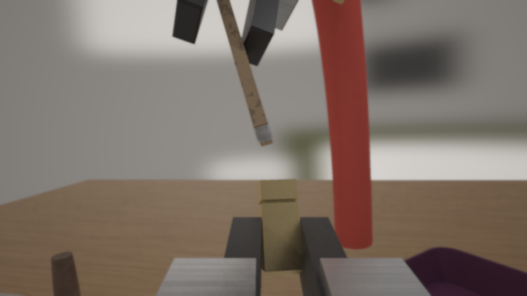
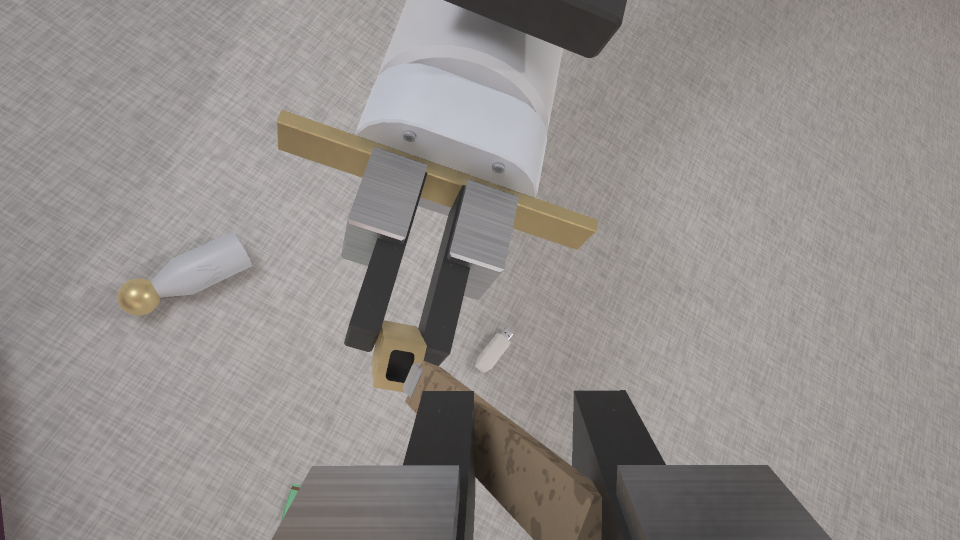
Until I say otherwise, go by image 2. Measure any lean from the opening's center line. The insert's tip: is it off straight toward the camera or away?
Toward, by 5°.

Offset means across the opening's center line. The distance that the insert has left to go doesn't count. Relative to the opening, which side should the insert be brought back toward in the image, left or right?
Left

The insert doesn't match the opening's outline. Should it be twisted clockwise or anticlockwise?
anticlockwise

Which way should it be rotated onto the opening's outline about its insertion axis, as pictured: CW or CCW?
CCW

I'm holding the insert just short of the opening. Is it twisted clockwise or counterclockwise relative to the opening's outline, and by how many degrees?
Clockwise, 12 degrees.

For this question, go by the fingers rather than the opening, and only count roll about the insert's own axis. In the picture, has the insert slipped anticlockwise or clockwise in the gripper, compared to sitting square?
clockwise

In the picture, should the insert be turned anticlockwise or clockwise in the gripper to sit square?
anticlockwise

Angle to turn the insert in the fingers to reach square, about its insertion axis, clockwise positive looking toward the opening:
-26°

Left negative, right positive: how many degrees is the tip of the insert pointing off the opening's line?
-12°
